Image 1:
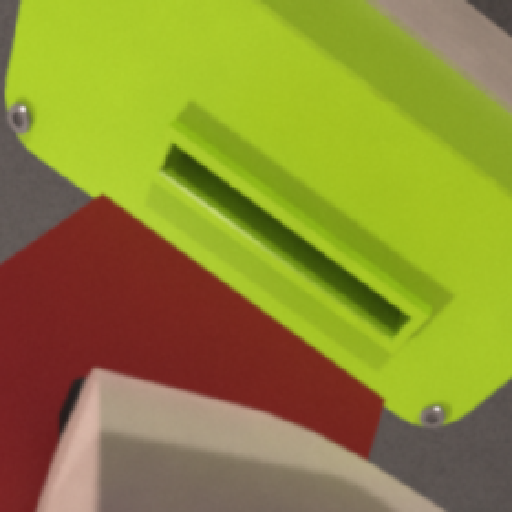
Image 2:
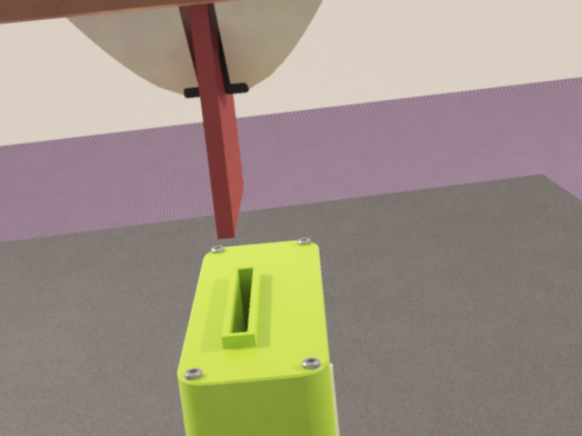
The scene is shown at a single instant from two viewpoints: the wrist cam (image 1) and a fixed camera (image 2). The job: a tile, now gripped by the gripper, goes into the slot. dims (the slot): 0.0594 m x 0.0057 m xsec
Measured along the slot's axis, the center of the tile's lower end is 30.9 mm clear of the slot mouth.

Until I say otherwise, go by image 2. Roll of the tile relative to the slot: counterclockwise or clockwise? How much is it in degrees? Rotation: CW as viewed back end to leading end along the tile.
0°

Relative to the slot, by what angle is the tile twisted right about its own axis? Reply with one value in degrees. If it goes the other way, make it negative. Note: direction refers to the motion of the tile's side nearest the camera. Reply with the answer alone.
0

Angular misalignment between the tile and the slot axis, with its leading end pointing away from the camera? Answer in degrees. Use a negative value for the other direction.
0
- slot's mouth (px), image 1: (285, 245)
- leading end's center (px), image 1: (239, 310)
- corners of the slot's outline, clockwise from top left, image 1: (172, 143), (411, 318), (391, 340), (160, 171)
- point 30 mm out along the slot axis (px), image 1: (241, 307)
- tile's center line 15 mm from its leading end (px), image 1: (210, 351)
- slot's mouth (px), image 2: (242, 297)
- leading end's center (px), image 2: (231, 210)
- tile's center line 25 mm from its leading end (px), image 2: (223, 137)
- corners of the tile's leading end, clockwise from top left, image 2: (229, 187), (243, 186), (234, 238), (217, 239)
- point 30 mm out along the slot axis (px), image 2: (232, 213)
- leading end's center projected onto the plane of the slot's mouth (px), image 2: (242, 297)
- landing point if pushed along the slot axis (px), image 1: (285, 245)
